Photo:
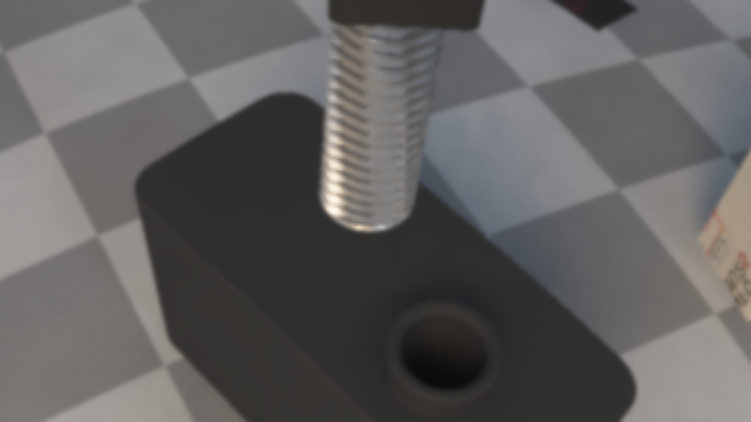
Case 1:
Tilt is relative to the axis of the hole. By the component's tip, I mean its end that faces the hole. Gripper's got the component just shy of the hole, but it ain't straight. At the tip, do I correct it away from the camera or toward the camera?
Away
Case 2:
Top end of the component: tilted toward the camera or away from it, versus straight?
Away
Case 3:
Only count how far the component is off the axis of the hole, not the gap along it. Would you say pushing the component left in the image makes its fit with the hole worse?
Yes
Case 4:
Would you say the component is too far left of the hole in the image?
Yes
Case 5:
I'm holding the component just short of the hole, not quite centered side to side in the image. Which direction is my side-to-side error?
Leftward.
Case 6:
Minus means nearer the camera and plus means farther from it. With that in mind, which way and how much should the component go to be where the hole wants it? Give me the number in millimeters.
-6.8 mm
